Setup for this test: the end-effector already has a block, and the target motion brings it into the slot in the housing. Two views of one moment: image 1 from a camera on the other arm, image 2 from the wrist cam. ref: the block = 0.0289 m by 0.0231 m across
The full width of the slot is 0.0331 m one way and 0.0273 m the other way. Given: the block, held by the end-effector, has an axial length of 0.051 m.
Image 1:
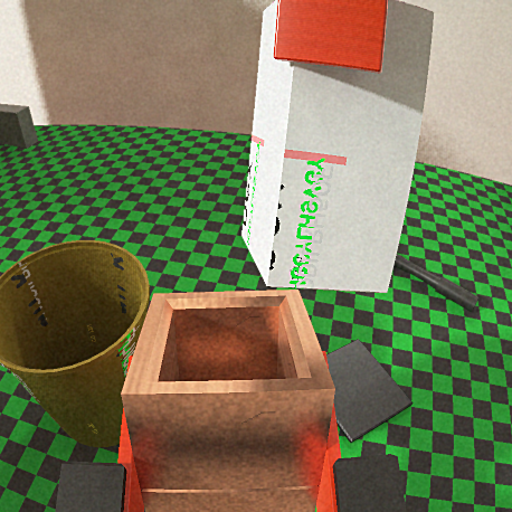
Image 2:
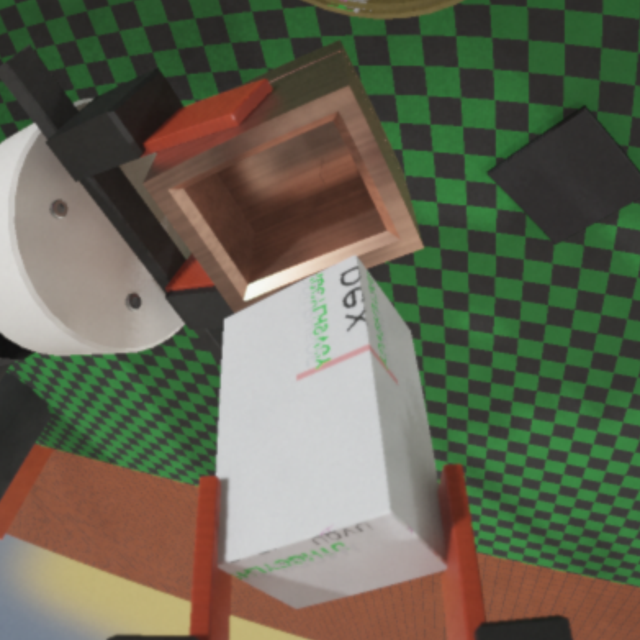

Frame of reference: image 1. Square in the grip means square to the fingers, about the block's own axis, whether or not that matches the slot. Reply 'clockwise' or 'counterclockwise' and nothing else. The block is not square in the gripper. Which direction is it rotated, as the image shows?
counterclockwise

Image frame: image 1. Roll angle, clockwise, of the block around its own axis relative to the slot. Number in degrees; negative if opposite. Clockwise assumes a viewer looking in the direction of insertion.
-6

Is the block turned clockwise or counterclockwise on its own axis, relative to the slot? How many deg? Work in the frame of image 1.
Counterclockwise, 6 deg

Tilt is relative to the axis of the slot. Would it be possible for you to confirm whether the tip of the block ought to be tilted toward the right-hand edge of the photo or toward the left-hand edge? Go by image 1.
It ought to be tilted toward the right-hand edge.
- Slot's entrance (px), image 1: [226, 332]
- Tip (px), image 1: [307, 261]
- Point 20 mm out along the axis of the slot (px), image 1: [224, 245]
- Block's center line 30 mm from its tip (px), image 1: [328, 114]
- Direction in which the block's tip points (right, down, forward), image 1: [-0.07, 0.89, 0.46]
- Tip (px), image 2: [319, 323]
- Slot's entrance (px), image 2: [286, 212]
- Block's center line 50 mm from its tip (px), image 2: [335, 559]
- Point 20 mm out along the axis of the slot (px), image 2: [283, 266]
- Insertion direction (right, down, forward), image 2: [0.03, -0.75, 0.66]
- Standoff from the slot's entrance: 16.4 mm
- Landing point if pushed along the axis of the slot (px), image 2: [318, 276]
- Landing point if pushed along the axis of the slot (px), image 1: [303, 332]
